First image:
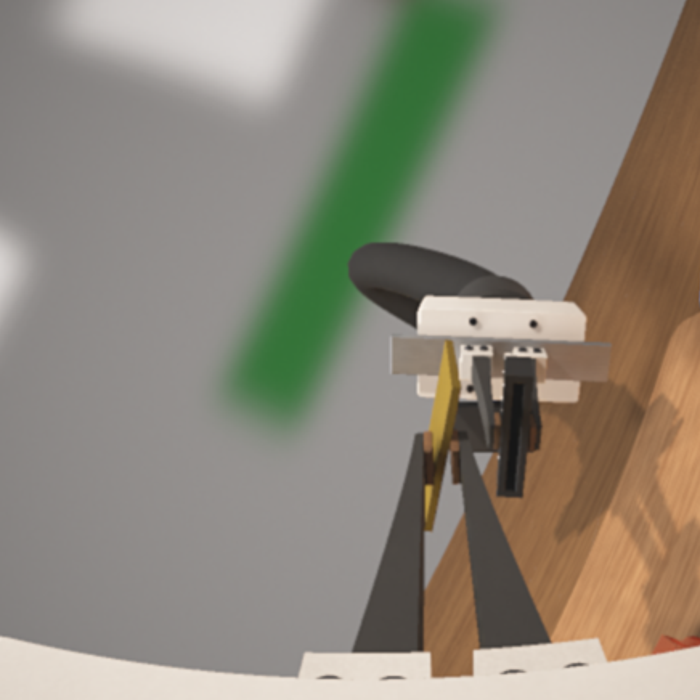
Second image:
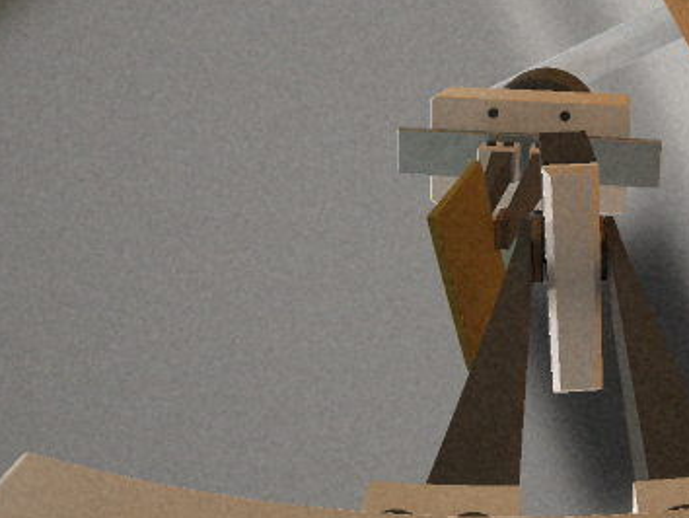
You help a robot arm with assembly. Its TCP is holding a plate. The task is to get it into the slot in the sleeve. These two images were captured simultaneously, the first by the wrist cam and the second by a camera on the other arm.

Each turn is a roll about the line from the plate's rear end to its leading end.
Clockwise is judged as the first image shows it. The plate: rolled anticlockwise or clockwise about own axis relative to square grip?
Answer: Clockwise
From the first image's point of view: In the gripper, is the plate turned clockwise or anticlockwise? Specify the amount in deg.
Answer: Clockwise, 13°
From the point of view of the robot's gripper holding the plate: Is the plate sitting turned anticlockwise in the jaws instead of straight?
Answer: No
